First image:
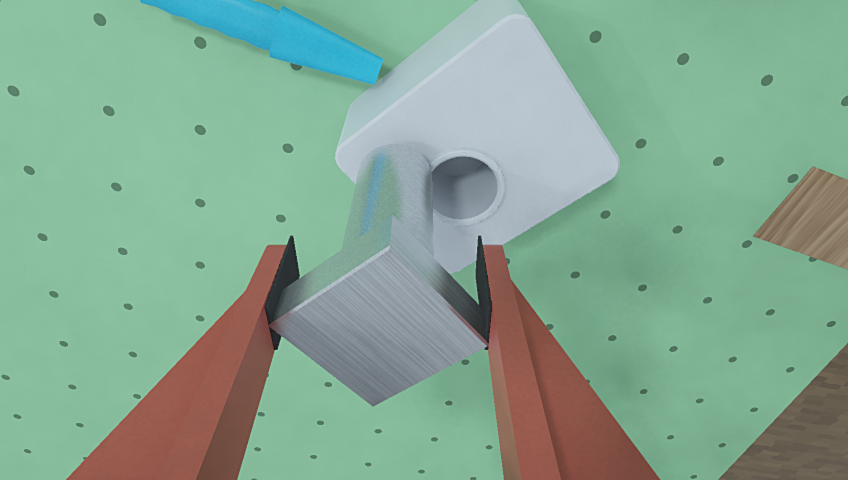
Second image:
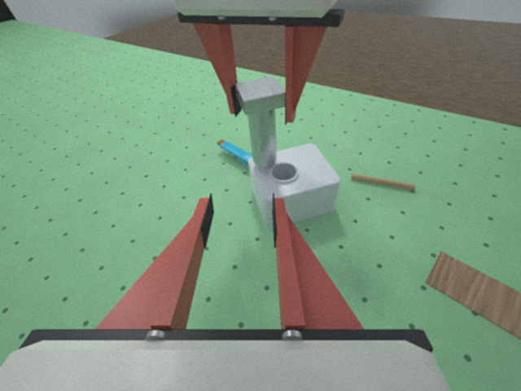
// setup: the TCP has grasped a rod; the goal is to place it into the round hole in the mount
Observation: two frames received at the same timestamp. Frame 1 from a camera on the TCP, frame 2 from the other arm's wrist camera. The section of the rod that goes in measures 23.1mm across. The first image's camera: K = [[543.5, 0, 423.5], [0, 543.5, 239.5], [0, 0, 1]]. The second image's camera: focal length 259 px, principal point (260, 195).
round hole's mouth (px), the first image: (462, 190)
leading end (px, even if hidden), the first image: (395, 175)
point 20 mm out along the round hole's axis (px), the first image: (465, 224)
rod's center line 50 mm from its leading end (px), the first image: (386, 274)
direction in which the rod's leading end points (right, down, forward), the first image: [0.00, -0.57, 0.82]
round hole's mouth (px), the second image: (283, 171)
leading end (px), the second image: (265, 160)
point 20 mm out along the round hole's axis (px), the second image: (283, 153)
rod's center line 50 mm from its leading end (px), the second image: (261, 112)
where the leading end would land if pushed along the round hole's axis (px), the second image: (265, 162)
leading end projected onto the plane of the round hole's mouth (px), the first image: (395, 171)
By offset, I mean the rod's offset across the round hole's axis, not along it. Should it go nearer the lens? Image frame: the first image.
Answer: No
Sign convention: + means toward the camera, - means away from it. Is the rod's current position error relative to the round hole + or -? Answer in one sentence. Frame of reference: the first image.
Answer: The error is +.
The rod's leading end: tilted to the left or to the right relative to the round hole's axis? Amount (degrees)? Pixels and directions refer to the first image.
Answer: 0.0 deg
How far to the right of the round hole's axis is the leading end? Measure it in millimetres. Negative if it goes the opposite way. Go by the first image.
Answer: -21.2
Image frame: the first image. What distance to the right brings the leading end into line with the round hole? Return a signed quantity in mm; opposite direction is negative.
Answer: 21.2
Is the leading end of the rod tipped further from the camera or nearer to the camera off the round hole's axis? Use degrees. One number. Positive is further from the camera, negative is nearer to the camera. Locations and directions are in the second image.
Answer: 0.0
